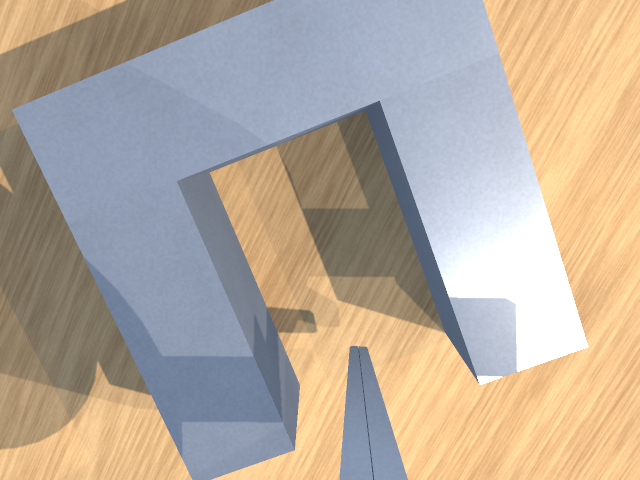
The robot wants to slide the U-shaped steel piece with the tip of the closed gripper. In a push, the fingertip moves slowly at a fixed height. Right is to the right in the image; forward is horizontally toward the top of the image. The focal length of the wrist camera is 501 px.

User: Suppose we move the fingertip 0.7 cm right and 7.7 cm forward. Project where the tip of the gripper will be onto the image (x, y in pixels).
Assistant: [393, 34]

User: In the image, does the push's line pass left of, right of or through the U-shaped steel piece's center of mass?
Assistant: Right of it

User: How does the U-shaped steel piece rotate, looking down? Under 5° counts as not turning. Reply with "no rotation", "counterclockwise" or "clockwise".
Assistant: counterclockwise
